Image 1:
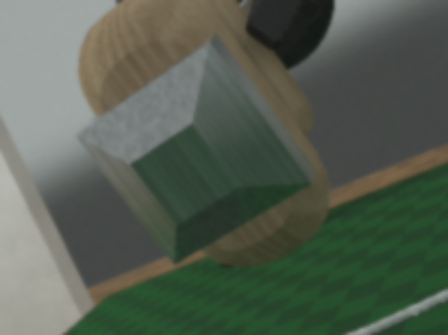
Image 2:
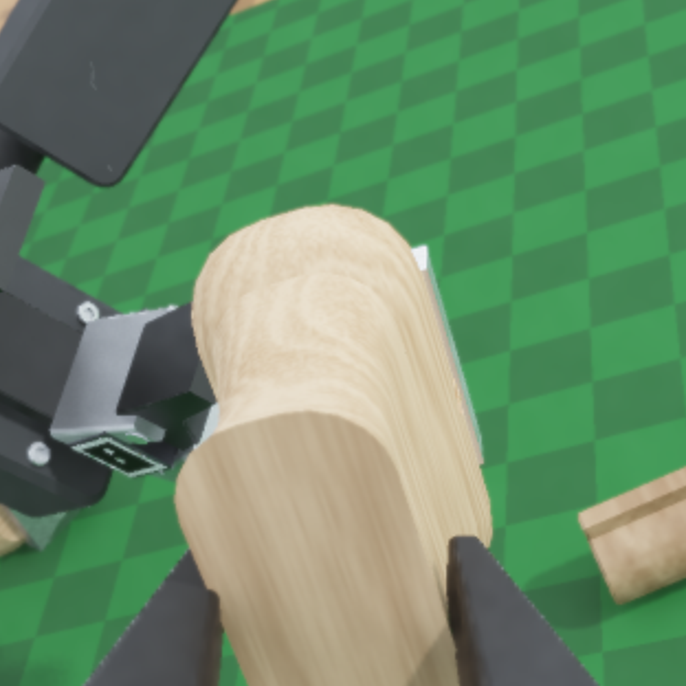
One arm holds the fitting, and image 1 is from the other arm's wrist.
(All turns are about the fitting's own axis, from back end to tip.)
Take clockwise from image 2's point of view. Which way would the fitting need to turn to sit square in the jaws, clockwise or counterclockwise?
clockwise
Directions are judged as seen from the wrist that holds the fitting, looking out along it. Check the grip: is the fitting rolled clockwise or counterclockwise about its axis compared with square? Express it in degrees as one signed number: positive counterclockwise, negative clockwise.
18
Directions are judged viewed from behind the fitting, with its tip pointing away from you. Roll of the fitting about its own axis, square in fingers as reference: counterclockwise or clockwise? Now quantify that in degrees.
18° counterclockwise
